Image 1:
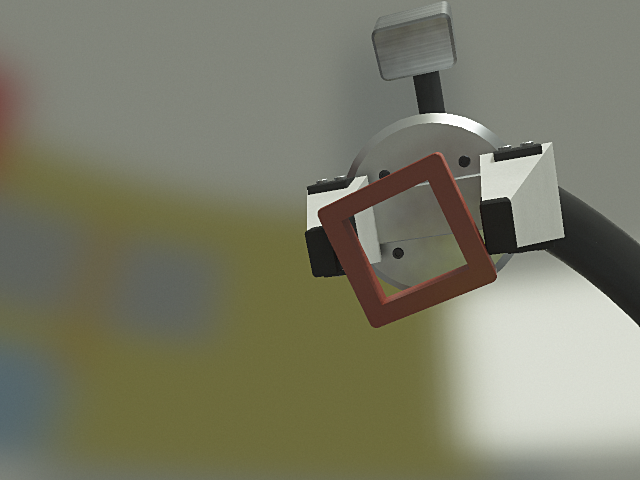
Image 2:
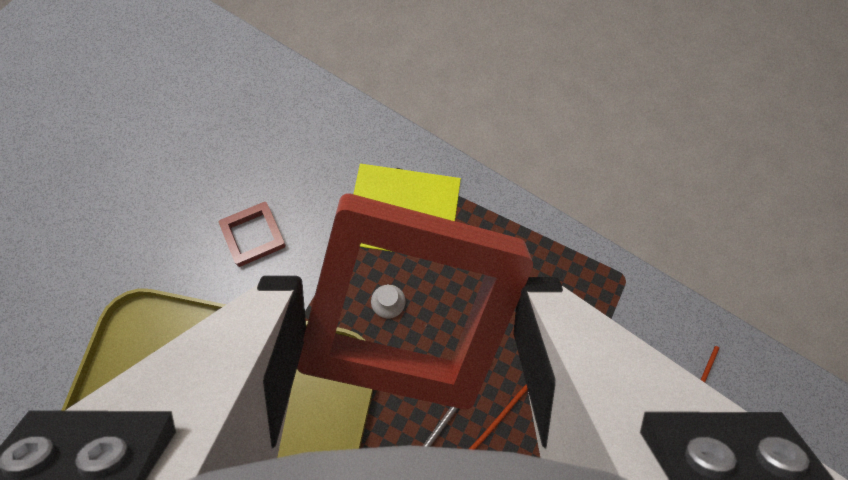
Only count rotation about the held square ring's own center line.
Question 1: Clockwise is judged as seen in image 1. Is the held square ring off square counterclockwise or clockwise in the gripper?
counterclockwise

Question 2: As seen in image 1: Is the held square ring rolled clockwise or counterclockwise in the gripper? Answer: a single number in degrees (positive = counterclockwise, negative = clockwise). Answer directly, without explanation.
16
